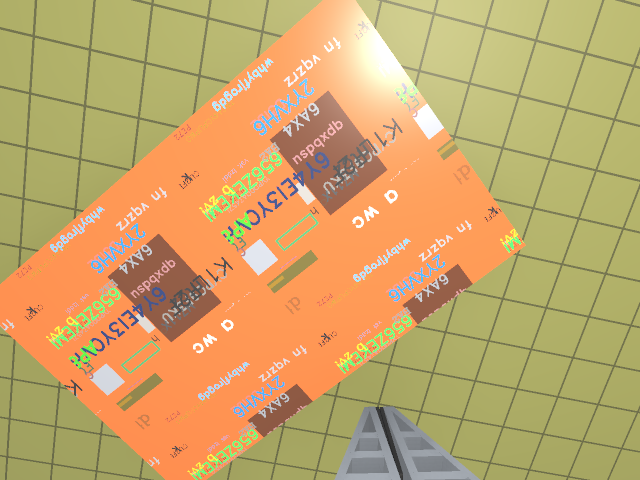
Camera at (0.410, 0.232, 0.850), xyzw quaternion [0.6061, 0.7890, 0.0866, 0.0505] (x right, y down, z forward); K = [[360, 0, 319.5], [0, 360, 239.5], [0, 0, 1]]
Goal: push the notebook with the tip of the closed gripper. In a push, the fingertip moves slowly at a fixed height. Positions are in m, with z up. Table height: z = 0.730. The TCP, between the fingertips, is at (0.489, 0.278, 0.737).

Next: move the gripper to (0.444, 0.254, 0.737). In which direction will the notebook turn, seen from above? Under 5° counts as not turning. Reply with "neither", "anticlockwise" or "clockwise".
anticlockwise
